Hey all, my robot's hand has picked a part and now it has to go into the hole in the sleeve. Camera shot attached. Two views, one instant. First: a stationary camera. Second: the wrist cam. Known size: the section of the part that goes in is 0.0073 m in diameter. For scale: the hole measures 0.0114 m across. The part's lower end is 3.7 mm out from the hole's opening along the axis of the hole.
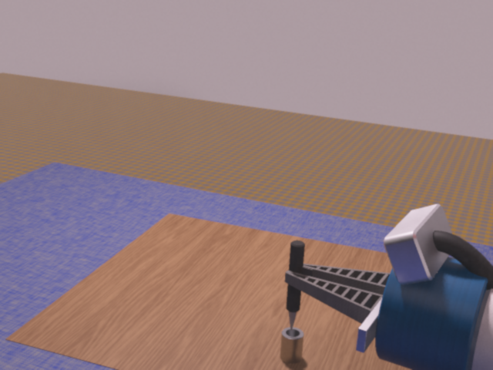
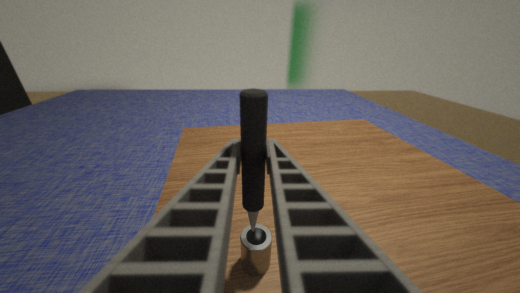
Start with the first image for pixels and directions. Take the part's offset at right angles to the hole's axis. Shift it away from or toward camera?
Away
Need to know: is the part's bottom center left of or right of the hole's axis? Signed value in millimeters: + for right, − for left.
-1
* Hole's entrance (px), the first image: (292, 332)
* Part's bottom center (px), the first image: (291, 329)
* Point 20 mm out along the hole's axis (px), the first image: (294, 310)
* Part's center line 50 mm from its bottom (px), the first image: (295, 273)
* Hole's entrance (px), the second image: (256, 235)
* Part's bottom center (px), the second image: (252, 230)
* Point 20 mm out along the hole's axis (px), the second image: (257, 209)
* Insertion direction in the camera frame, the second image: [-0.03, 0.89, 0.46]
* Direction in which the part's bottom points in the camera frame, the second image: [-0.02, 0.89, 0.46]
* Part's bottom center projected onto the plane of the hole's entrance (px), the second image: (252, 234)
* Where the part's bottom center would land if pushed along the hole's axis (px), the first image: (291, 333)
